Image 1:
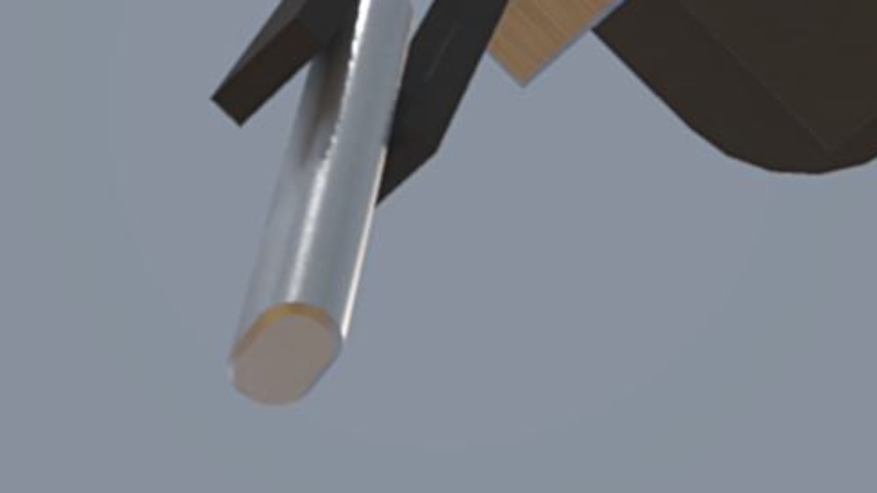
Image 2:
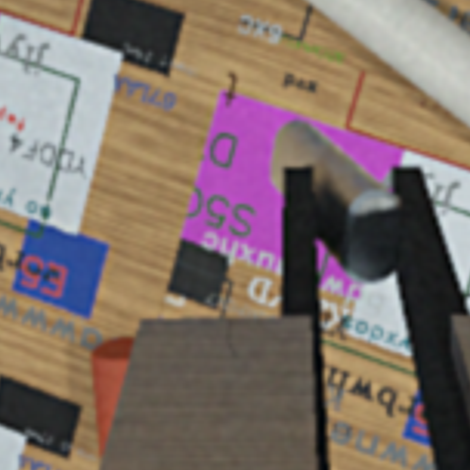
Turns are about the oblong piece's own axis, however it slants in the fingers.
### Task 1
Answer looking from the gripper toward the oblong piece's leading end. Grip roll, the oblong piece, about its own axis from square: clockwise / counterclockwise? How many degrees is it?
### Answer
9.4° clockwise
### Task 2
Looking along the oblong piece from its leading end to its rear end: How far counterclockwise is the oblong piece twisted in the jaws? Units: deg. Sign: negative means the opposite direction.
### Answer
+9.4
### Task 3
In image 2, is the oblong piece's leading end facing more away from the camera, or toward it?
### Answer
away
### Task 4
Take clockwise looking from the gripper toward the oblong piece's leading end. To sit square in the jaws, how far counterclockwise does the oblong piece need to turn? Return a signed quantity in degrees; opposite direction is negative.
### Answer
+9.4
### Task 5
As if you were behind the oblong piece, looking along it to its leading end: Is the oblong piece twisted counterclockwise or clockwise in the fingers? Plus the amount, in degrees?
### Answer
9.4° clockwise
